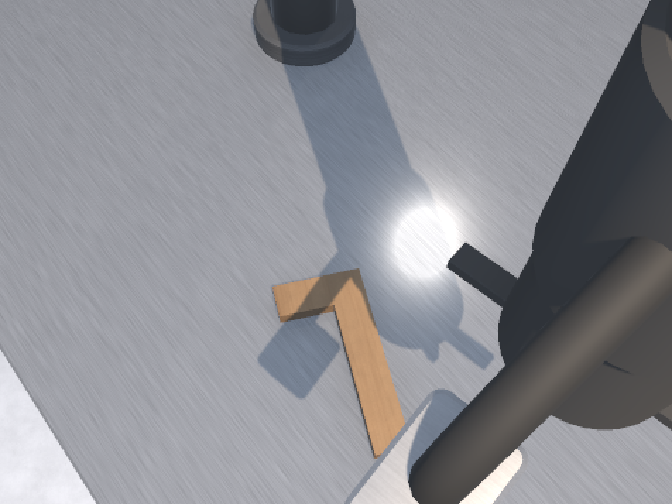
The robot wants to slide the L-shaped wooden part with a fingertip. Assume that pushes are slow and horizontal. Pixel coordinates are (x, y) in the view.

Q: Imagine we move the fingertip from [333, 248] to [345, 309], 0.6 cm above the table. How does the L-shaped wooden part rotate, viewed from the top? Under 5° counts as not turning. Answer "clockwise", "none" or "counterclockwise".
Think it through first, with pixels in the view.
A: In the view, it goes mostly down.
The center of mass is at [351, 344].
The push's line passes through the center of mass.
Pushing down, through the center of mass, slides it with almost no turn.
Answer: none
